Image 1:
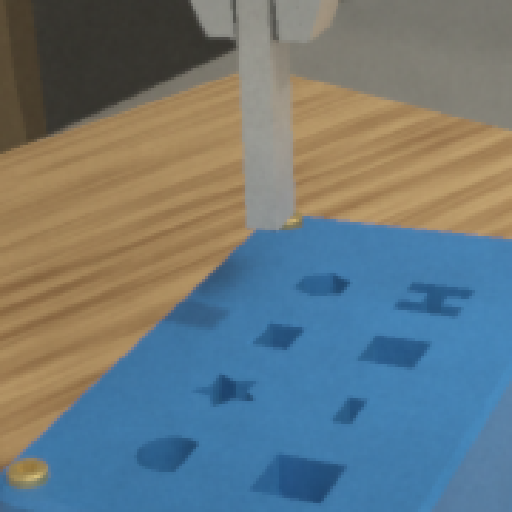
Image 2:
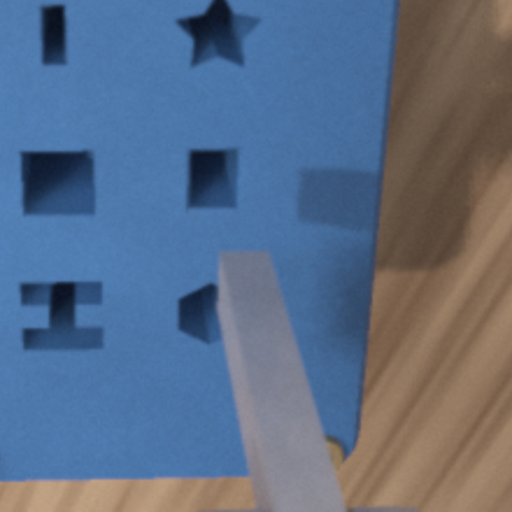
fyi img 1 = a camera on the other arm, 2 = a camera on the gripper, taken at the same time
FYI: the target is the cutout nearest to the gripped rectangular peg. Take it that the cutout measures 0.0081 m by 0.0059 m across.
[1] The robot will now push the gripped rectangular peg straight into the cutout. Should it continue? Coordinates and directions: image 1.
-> Yes. It's lined up and straight, so slide it straight in.
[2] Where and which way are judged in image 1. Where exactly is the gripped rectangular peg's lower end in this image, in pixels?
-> (270, 221)
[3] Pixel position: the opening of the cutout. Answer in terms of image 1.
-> (278, 334)
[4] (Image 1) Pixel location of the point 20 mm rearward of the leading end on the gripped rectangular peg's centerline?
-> (265, 91)
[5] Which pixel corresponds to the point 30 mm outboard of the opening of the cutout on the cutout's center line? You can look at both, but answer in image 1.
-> (270, 150)
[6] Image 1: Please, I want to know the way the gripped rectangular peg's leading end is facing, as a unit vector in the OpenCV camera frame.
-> [0.07, 0.87, 0.49]
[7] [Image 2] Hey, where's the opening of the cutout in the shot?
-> (214, 181)
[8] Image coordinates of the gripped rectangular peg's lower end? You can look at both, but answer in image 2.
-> (242, 280)
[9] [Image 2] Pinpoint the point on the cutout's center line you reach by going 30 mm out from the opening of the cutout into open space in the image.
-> (257, 360)
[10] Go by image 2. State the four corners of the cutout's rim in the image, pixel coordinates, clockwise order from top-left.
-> (190, 151), (239, 151), (237, 209), (189, 210)
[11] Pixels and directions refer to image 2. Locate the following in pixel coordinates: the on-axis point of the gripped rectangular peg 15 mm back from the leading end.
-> (270, 393)
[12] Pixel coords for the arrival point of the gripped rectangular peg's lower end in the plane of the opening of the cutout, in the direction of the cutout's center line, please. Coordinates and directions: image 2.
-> (218, 181)
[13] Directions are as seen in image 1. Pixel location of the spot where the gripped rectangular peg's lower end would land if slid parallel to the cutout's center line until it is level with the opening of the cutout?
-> (275, 334)
